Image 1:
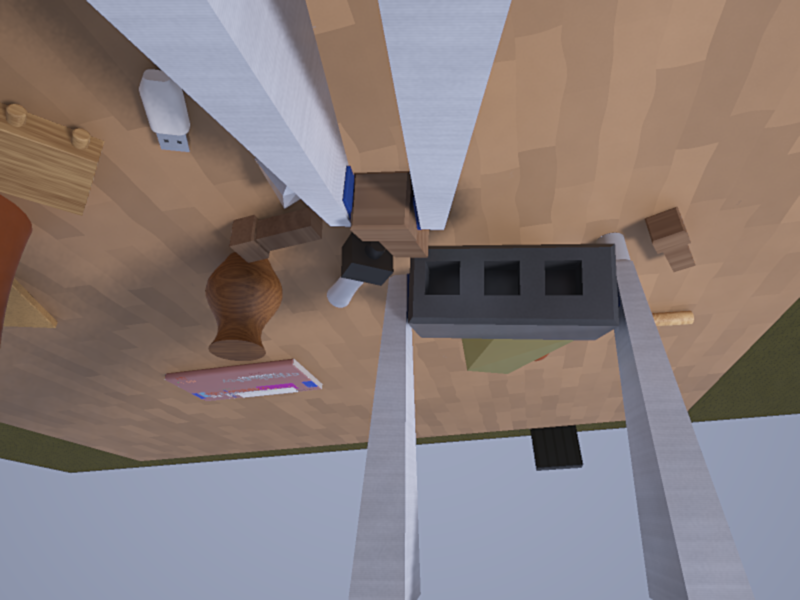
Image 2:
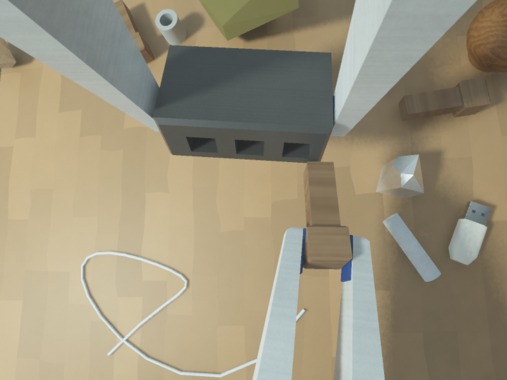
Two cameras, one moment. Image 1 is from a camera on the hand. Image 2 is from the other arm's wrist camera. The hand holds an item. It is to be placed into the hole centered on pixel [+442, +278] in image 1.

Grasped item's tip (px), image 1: (412, 241)
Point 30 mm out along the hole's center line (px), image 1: (435, 254)
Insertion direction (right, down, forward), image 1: [0.16, 0.20, 0.97]
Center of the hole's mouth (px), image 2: (297, 150)
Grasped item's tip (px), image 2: (317, 168)
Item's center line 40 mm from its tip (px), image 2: (324, 247)
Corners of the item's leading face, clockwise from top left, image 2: (307, 161), (333, 161), (327, 174), (303, 174)
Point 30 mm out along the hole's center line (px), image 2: (295, 213)
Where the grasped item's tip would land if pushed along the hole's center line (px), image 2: (317, 166)
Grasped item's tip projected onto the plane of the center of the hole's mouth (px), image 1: (412, 242)
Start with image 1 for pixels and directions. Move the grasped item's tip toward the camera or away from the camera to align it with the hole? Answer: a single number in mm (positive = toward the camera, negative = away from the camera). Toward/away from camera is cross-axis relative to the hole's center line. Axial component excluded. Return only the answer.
17.4
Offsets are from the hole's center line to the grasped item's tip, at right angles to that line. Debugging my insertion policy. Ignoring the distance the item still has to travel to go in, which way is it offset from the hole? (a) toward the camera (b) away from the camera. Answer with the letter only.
b
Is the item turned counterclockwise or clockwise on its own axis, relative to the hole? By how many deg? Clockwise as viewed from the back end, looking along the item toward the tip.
Clockwise, 2°
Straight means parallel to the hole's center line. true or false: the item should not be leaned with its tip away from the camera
true
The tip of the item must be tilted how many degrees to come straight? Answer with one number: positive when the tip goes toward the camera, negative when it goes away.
+2°
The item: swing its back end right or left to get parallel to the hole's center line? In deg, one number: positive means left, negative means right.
-4
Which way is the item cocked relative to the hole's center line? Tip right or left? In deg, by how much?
Right, 4°
